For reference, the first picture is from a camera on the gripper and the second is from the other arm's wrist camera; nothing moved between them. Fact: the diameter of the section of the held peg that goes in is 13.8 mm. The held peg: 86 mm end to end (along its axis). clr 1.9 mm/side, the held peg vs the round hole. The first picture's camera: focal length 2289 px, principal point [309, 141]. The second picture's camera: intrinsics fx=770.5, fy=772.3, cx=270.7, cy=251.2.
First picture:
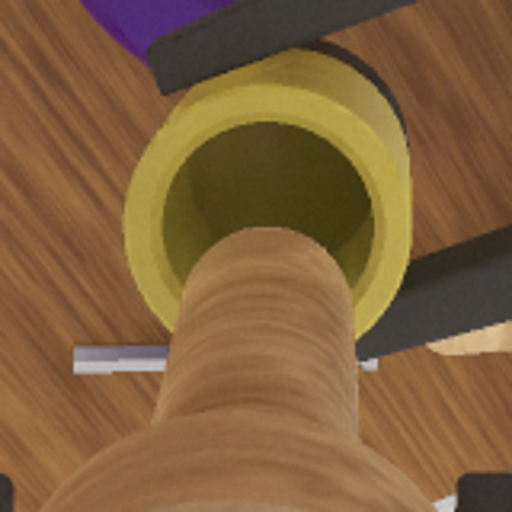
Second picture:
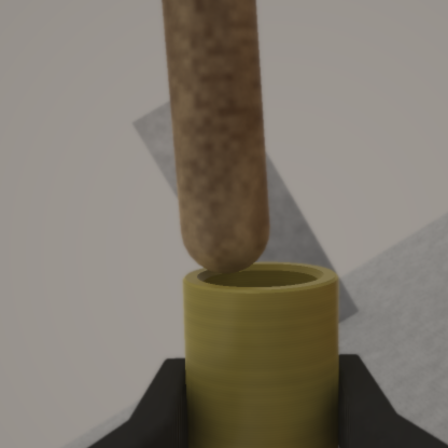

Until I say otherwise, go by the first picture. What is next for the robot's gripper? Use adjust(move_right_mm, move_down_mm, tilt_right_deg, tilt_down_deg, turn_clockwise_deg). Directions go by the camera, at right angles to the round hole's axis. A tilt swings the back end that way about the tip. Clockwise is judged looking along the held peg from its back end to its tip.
adjust(-0.1, -5.2, -2, -2, 0)
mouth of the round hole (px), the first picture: [267, 229]
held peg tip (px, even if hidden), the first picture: [268, 291]
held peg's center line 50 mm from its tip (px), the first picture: [251, 494]
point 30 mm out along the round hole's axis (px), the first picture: [242, 309]
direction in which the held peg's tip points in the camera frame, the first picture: [0.00, -0.18, 0.98]
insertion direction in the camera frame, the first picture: [0.04, -0.15, 0.99]
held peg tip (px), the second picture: [228, 271]
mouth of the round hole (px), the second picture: [260, 274]
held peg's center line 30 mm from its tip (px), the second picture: [214, 74]
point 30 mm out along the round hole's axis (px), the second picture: [256, 74]
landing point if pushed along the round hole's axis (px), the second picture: [228, 273]
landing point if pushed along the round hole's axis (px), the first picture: [268, 291]
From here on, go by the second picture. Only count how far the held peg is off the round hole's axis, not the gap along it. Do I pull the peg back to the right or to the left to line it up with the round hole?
right
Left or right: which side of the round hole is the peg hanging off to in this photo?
left
